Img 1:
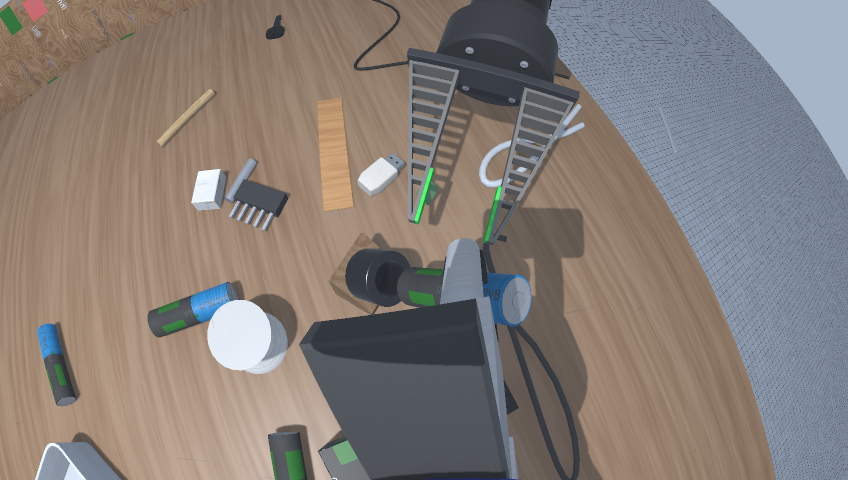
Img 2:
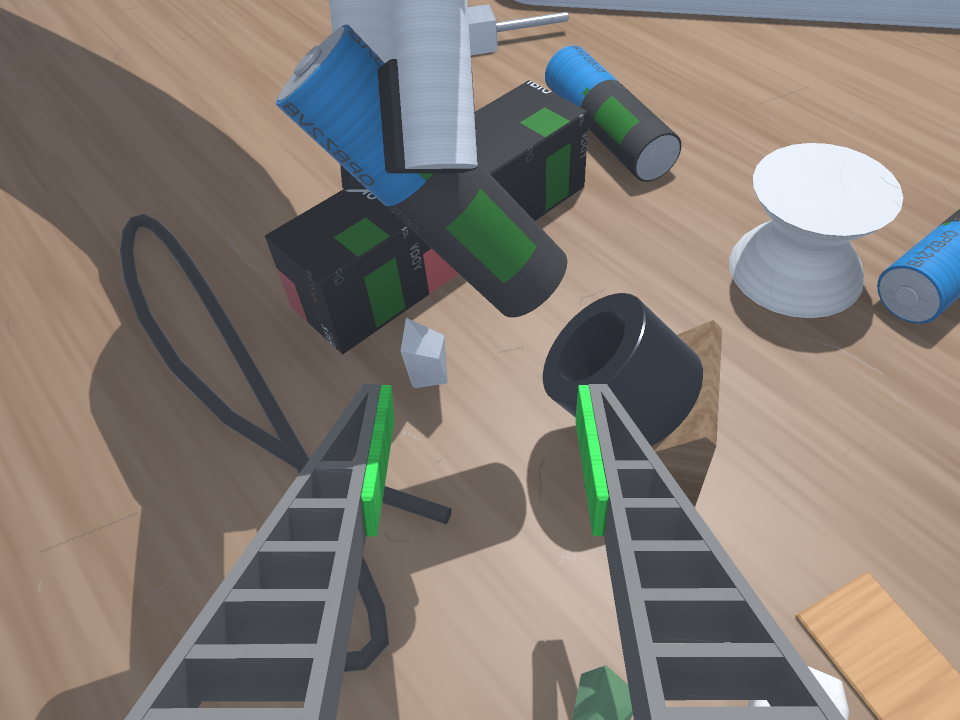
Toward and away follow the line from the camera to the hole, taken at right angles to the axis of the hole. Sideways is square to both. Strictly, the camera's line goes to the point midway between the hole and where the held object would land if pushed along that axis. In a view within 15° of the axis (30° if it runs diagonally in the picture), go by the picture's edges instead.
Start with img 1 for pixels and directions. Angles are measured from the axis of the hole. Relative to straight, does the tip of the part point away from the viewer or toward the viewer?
away
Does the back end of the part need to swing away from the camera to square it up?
Yes
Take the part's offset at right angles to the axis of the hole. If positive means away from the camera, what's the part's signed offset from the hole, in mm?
-2 mm
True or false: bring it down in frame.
False
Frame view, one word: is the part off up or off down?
down
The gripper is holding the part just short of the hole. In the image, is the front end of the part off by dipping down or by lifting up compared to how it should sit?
down
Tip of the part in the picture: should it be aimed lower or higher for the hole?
higher
